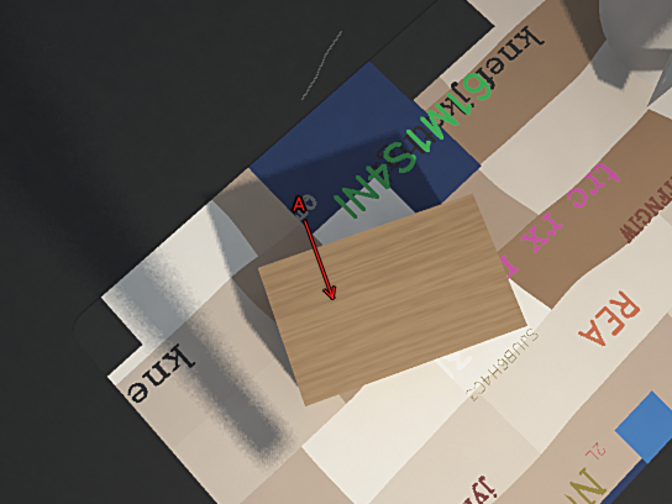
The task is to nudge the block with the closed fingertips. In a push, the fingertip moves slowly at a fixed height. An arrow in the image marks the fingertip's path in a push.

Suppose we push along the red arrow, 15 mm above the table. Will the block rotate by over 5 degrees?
Yes
